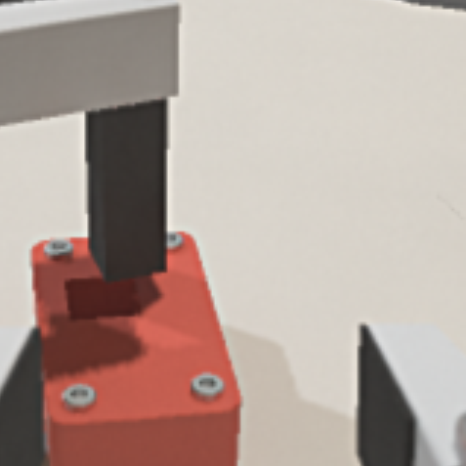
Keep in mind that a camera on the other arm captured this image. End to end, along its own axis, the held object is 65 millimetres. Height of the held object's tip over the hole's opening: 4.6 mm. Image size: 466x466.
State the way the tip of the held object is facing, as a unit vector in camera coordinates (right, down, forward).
[-0.01, 0.81, 0.58]
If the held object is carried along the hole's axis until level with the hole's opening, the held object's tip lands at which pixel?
(127, 282)
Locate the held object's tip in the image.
(126, 261)
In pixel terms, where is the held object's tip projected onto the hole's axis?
(101, 276)
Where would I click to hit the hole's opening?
(102, 297)
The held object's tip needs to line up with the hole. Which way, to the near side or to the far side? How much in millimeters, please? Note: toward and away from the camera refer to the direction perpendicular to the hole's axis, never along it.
Near side, 4.7 mm
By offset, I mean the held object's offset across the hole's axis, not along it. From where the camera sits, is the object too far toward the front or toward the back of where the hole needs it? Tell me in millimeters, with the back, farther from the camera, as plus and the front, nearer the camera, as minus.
+4.7 mm
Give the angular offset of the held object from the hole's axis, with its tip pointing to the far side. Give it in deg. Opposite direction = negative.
0
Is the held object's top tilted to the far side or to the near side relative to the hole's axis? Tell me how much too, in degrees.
0°
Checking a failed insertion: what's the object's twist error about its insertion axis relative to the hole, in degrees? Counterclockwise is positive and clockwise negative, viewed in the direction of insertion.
11°
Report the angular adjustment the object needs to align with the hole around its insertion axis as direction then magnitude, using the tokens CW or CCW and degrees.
CW 11
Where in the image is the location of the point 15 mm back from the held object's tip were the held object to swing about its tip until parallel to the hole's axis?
(126, 192)
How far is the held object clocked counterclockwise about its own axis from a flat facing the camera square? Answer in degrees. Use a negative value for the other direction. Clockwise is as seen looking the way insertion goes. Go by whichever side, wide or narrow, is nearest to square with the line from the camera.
17
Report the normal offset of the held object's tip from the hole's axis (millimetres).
6.6 mm
